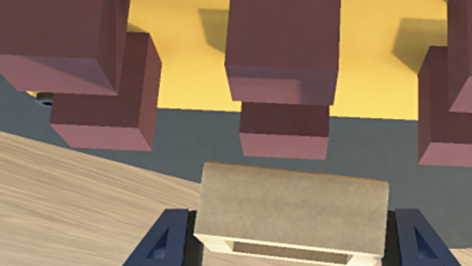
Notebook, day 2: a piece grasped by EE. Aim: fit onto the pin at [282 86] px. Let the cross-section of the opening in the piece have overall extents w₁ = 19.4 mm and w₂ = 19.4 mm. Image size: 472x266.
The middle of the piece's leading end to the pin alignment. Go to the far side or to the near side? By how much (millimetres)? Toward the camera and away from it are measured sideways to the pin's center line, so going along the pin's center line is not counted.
15 mm to the near side
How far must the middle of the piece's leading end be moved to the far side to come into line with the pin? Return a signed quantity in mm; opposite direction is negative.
-15
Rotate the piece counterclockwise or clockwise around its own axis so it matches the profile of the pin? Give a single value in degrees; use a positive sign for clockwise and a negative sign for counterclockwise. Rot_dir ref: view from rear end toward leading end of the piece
0
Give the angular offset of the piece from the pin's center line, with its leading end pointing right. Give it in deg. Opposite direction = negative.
+4
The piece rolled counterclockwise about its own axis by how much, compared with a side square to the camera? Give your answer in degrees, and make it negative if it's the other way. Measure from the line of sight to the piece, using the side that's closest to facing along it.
+1
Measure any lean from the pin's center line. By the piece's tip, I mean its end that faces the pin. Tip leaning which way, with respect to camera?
Toward the camera.
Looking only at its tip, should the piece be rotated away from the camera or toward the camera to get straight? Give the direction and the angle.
Away from the camera, 3°
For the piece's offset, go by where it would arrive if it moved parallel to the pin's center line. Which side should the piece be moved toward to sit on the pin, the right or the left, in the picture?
left
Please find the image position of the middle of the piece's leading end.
(296, 186)
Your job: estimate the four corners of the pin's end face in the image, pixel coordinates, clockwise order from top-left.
(224, 64), (338, 70), (333, 105), (232, 101)
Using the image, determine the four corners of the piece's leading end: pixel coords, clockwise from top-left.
(203, 159), (390, 180), (373, 207), (219, 190)
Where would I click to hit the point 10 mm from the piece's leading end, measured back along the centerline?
(289, 248)
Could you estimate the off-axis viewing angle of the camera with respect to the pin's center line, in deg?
71
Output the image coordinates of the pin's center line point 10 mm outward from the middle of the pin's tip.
(278, 151)
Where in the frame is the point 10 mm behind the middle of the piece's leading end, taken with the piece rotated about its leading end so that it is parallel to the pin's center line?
(293, 248)
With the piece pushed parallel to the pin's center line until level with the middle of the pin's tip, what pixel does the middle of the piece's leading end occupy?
(299, 117)
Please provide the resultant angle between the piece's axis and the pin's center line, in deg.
5
